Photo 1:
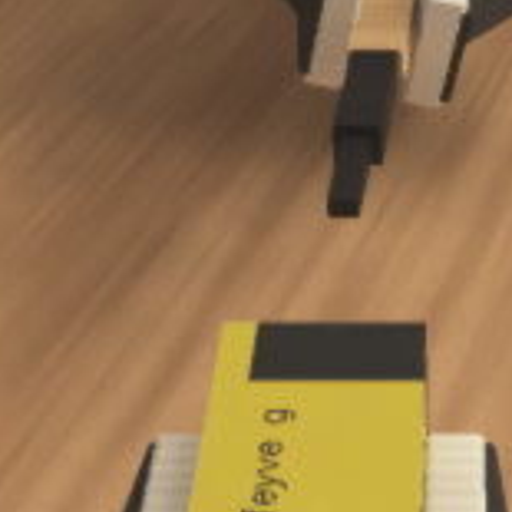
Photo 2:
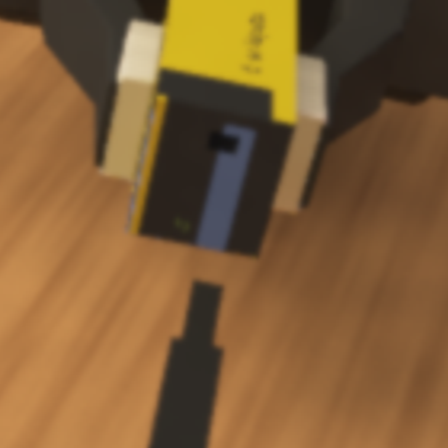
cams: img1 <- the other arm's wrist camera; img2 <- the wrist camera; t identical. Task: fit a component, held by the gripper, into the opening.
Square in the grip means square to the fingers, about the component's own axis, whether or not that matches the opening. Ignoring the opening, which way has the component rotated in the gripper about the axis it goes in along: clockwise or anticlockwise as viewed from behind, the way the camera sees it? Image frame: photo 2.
clockwise

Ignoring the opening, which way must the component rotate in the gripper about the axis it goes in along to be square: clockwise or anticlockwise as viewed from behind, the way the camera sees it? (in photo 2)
anticlockwise

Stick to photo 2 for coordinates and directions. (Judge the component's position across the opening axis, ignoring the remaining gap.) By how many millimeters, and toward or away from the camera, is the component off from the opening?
3.0 mm away from the camera.

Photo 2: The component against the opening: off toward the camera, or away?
away

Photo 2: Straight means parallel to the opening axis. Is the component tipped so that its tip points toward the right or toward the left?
Its tip points toward the right.

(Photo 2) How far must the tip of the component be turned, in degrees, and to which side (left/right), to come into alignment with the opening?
3 degrees, left

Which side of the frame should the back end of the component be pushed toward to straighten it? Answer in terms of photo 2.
Right
